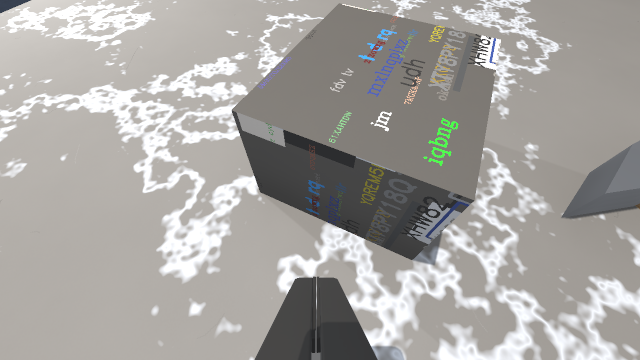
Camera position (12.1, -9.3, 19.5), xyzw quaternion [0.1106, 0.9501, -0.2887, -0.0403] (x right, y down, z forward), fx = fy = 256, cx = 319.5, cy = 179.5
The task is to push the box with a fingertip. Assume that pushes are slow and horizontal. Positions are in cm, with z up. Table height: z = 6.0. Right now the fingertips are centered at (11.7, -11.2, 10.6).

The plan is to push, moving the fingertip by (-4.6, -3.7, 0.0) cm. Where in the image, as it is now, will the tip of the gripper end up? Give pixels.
(399, 169)

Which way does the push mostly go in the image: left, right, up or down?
up

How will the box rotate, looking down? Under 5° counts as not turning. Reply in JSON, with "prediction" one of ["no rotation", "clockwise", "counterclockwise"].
{"prediction": "counterclockwise"}
